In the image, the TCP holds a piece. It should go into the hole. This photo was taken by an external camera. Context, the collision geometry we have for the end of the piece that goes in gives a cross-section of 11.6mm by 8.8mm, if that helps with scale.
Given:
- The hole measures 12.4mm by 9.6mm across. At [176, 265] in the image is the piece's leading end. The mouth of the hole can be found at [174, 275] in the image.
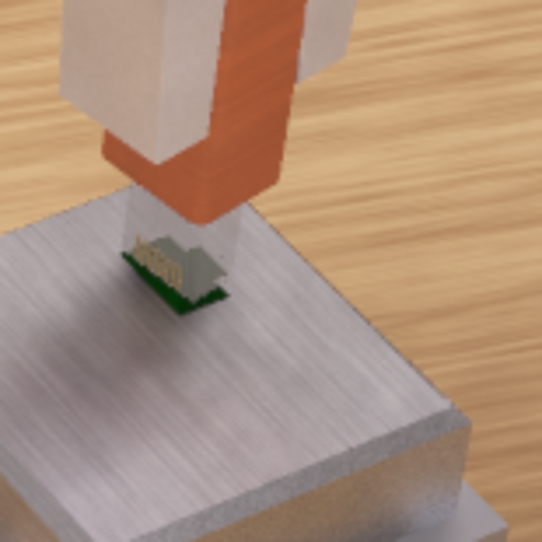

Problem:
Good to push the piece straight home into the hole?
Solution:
No. Roll the piece 10 degrees clockwise, as seen from its rear end. Then push it straight in.
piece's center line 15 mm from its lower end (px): [189, 169]
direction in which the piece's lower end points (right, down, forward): [-0.03, 0.79, 0.62]
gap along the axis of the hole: 1.7 mm
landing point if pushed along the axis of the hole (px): [174, 276]
